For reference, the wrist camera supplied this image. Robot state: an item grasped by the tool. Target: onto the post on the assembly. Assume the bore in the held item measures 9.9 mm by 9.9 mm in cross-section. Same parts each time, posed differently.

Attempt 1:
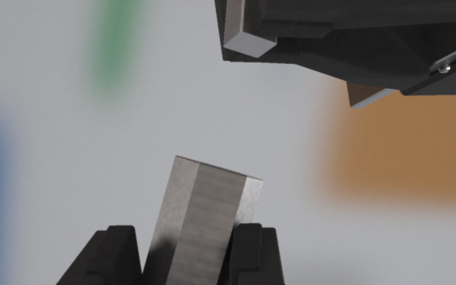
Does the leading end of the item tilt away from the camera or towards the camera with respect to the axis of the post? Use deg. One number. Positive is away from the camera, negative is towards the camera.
-15
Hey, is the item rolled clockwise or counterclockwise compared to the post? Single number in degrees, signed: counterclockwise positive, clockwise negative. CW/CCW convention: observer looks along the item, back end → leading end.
18
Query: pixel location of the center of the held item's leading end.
(220, 167)
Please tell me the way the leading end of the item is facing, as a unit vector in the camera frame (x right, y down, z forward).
[0.28, -0.96, -0.02]
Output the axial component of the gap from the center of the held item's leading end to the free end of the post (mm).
27

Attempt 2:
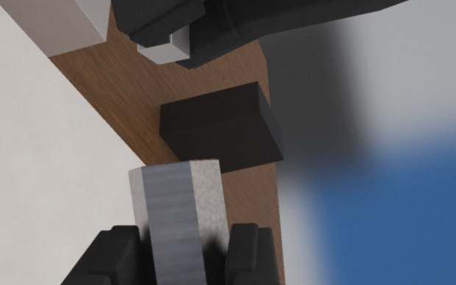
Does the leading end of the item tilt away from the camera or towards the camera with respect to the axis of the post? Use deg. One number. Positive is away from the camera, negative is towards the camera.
-10
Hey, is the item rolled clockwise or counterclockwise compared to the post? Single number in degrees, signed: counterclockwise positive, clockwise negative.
-20
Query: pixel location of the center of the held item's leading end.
(173, 164)
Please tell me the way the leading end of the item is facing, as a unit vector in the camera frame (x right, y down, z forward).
[-0.13, -0.99, -0.02]
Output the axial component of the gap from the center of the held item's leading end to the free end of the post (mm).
28

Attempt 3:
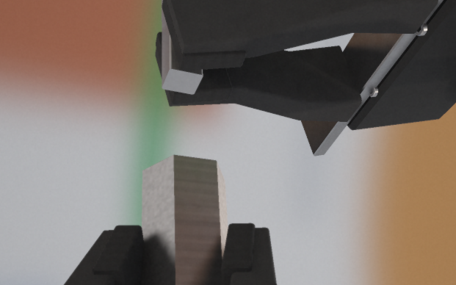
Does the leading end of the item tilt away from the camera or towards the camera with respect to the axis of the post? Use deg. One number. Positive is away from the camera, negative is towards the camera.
0
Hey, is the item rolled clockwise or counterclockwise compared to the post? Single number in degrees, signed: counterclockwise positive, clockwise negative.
0
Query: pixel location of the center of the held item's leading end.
(185, 174)
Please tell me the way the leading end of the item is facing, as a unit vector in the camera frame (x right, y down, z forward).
[-0.11, -0.89, 0.43]
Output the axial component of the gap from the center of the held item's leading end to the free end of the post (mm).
30
